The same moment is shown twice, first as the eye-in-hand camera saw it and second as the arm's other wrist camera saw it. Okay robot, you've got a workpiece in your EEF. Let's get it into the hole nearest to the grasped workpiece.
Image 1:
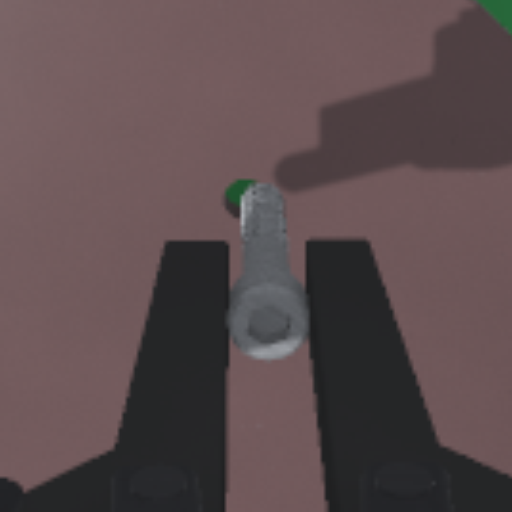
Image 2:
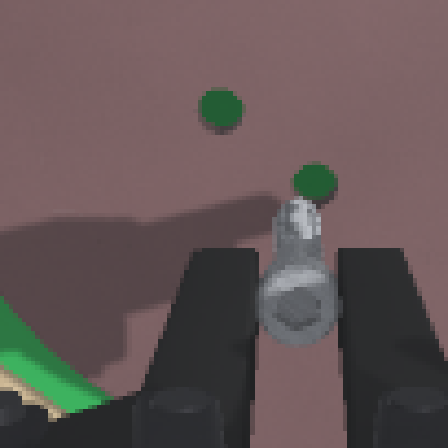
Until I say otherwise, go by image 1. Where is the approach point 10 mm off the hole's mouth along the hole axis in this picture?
(245, 226)
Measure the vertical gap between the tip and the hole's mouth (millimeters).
7.8 mm
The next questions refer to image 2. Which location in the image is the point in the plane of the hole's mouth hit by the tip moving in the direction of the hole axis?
(297, 205)
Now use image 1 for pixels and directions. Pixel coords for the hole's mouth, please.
(245, 199)
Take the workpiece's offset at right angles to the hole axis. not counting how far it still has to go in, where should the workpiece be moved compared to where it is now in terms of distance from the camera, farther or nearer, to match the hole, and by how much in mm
farther, 2.6 mm
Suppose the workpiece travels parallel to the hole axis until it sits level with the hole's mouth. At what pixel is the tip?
(261, 181)
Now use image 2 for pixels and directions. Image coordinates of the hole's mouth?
(314, 185)
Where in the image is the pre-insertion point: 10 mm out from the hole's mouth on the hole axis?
(315, 204)
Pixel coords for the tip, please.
(297, 219)
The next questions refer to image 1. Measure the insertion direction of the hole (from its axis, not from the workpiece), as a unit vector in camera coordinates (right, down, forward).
[-0.01, -0.25, 0.97]
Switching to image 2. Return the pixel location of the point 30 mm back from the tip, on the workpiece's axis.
(297, 287)
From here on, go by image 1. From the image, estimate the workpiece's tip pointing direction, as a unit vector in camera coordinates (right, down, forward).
[-0.01, -0.25, 0.97]
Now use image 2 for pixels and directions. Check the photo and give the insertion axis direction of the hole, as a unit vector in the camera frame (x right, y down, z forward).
[0.01, -0.33, 0.94]
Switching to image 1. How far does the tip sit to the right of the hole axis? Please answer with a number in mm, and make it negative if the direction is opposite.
2.4
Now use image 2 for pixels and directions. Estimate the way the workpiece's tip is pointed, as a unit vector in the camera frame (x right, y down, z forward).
[0.01, -0.33, 0.94]
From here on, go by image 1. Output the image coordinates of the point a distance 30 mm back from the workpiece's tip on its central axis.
(267, 295)
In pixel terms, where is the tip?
(262, 201)
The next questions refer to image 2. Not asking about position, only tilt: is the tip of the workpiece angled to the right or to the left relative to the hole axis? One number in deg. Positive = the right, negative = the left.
0
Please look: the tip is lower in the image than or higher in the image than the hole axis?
lower
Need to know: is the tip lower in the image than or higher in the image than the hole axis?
lower
